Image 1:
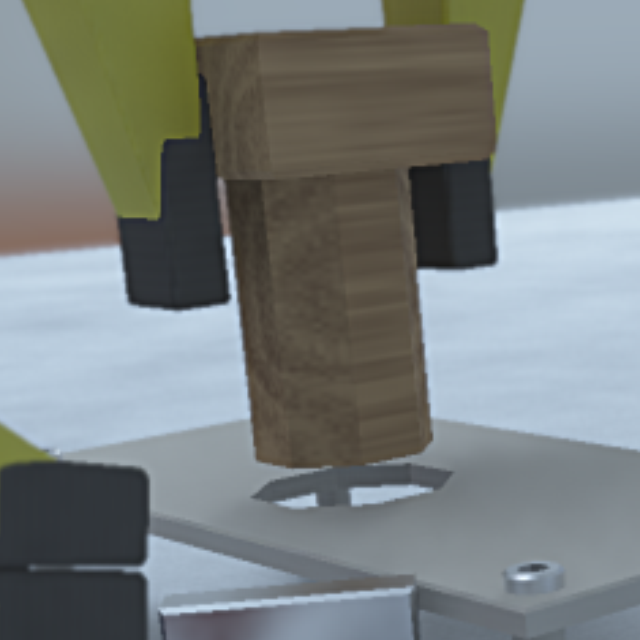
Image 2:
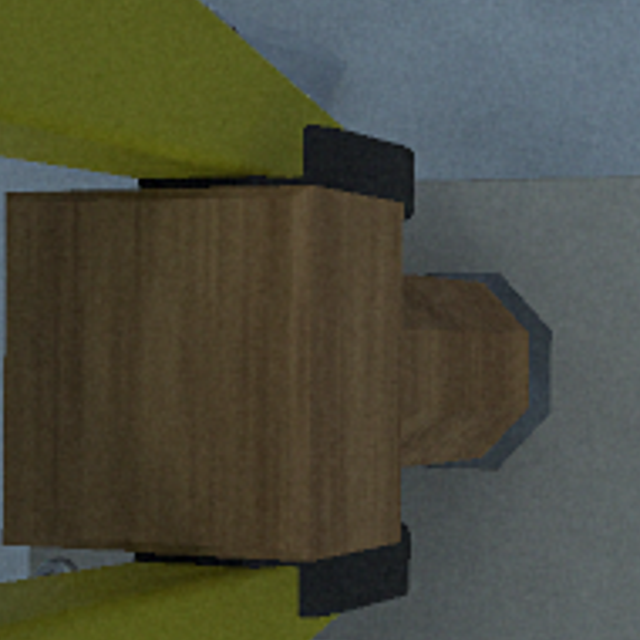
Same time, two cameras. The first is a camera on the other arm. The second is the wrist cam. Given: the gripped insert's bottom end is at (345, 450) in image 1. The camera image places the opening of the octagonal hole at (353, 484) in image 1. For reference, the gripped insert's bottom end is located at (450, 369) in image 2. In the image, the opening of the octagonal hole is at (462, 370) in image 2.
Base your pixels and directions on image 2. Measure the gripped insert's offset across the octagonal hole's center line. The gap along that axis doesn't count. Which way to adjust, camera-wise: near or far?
Far.
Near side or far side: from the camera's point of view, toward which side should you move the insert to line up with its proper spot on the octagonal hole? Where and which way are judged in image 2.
Far side
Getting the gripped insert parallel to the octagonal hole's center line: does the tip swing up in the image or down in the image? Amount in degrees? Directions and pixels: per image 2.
0°
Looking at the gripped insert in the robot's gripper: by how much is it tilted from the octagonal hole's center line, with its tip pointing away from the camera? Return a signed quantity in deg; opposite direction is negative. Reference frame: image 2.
0
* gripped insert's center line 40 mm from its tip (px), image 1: (309, 102)
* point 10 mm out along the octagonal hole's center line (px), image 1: (345, 401)
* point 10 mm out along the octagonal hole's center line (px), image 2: (414, 370)
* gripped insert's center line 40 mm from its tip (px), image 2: (208, 370)
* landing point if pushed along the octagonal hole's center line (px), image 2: (468, 369)
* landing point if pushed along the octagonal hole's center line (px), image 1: (349, 484)
